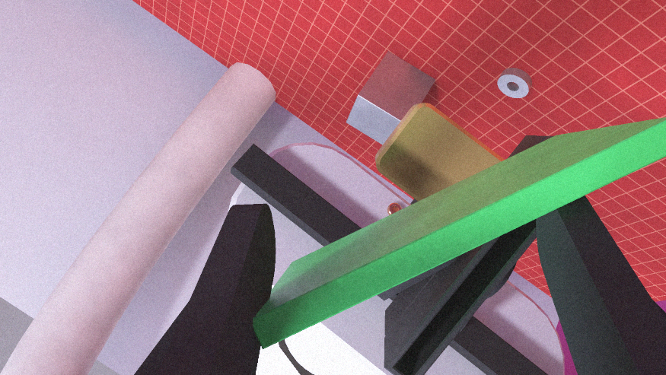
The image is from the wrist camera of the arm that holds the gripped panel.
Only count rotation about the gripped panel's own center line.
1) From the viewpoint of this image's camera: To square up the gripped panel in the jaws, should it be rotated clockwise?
Yes

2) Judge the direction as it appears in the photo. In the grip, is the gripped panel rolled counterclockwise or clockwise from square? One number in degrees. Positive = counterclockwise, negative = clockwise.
23

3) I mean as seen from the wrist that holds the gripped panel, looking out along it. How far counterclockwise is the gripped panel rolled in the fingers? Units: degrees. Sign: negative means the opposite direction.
23

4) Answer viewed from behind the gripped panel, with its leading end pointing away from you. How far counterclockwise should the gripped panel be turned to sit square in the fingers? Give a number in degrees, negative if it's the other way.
-23
